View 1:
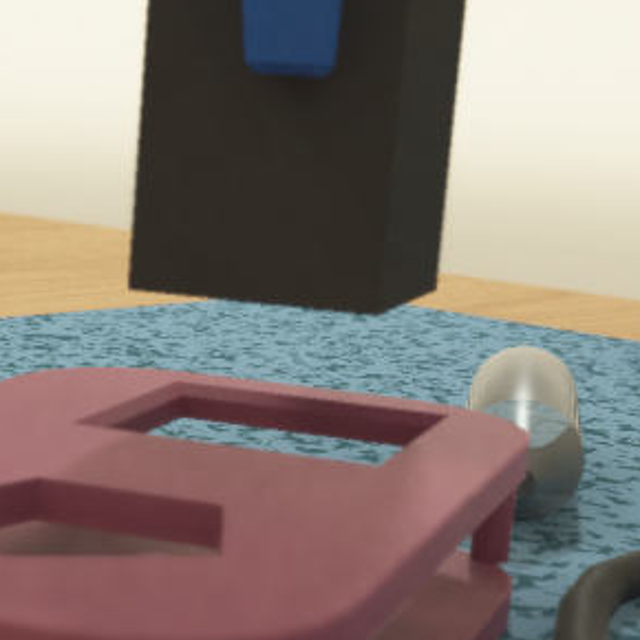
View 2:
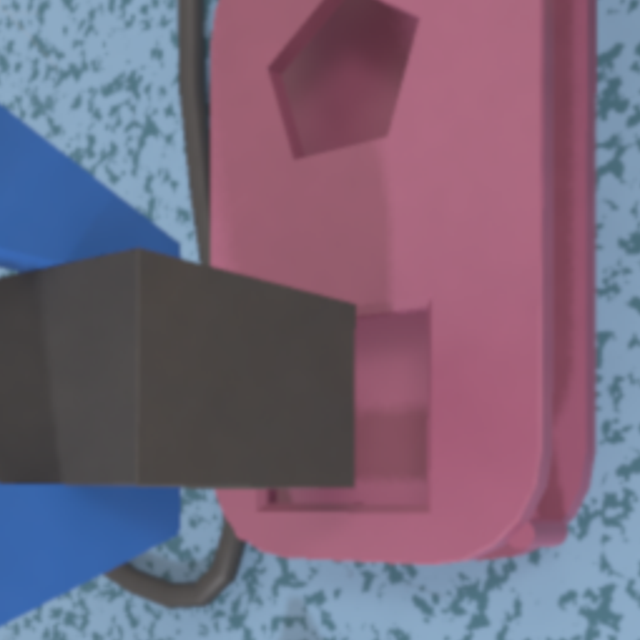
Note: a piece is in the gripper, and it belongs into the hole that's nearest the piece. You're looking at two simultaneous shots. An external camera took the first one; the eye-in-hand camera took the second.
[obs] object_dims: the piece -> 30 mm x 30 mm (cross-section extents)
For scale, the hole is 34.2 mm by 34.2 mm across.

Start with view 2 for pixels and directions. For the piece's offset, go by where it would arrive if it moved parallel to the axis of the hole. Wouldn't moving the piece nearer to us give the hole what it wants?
Yes
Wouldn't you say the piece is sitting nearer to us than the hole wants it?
No
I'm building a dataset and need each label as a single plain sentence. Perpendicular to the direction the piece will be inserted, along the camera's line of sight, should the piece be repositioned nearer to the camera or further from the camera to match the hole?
It should be repositioned nearer to the camera.
